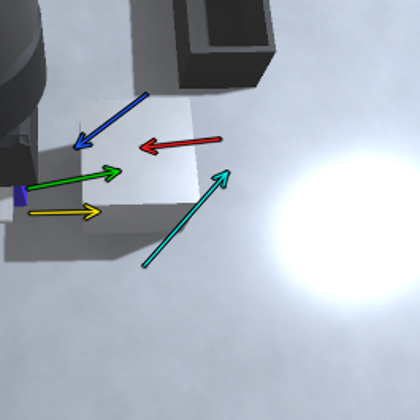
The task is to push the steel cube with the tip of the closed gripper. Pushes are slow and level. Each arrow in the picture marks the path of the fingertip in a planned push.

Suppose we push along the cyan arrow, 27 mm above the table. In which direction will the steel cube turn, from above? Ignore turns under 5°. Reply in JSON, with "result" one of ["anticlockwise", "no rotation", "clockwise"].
{"result": "anticlockwise"}
